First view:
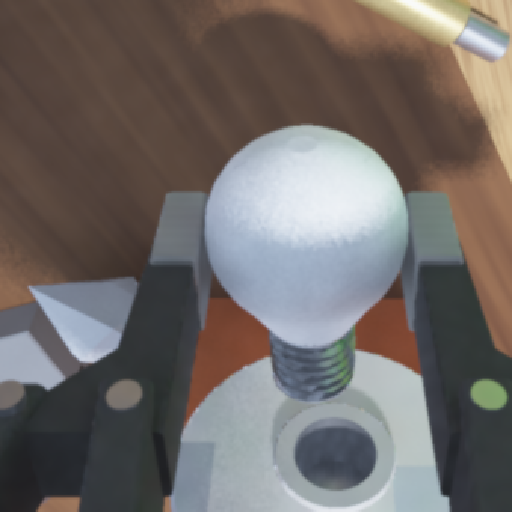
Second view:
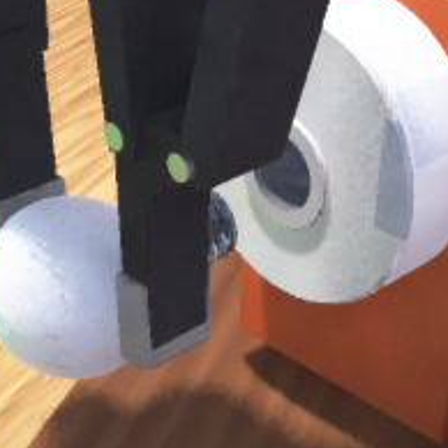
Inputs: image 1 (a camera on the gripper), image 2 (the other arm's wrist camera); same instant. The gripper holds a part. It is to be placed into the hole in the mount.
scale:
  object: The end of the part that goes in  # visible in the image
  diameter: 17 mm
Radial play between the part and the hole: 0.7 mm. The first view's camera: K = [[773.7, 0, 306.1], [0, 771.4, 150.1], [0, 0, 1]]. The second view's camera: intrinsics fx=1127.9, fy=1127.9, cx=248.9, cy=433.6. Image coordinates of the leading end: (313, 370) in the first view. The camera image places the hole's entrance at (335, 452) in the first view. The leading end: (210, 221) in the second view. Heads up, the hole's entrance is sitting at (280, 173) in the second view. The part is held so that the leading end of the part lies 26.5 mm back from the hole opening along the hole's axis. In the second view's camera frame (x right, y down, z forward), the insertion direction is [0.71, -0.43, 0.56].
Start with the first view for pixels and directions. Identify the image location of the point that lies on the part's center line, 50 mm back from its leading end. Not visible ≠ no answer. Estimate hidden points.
(303, 170)
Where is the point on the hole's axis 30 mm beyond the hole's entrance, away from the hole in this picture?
(338, 361)
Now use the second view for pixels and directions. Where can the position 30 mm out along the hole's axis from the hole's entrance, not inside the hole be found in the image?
(183, 216)
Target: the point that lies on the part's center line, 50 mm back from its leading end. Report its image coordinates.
(24, 312)
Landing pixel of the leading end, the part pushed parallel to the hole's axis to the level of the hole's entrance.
(296, 182)
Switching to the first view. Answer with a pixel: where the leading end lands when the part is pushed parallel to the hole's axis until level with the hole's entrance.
(313, 450)
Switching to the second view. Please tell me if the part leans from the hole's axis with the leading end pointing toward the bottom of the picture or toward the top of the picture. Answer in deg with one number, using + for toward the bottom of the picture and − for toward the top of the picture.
-1
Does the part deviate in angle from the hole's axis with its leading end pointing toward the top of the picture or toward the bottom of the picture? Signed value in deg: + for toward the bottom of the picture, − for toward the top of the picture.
-1
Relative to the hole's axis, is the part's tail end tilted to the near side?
yes
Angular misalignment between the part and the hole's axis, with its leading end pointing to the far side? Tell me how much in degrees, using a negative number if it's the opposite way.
2
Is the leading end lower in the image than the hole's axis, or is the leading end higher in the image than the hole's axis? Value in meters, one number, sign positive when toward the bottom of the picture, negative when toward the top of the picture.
0.003
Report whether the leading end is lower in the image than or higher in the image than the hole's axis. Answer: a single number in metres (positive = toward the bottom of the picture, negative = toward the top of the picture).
0.003
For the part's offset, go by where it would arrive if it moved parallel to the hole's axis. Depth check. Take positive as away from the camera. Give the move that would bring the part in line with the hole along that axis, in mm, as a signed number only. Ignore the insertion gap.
+4
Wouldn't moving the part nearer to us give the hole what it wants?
No
